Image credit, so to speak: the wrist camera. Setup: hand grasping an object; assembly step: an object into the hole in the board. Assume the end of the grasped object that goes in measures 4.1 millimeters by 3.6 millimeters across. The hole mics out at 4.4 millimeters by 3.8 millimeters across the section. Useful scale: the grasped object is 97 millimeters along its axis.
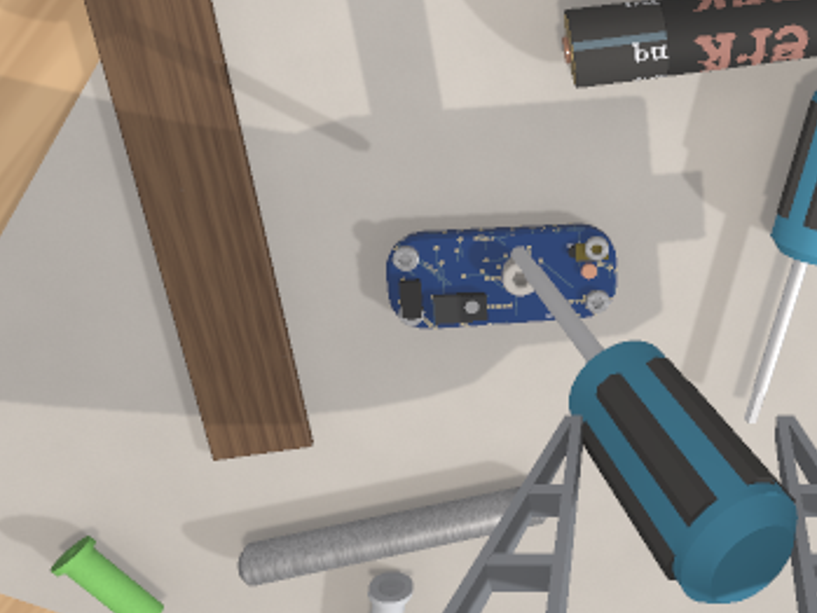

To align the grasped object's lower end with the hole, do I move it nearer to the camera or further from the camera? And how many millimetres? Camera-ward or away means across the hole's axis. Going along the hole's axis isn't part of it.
further, 12.1 mm
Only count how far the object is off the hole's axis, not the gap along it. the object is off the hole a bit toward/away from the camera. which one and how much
toward, 12.1 mm
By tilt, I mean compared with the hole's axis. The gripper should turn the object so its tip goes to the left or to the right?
So the tip goes to the right.
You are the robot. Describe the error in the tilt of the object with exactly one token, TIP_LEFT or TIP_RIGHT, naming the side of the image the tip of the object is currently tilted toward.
TIP_LEFT
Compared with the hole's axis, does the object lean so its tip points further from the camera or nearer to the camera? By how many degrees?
nearer, 9.2°
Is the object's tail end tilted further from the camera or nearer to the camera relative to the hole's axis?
further
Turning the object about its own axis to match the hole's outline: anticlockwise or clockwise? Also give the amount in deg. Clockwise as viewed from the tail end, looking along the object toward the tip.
Unclear from this view: somewhere between 12.0° clockwise and 24.0° anticlockwise. I'd look again from closer, or from another side.
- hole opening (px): x=520, y=280
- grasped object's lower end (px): x=518, y=253
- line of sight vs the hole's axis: 21.6°
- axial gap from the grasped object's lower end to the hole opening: 13.5 mm
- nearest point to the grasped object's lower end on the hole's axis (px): x=521, y=300
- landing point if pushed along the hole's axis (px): x=517, y=234
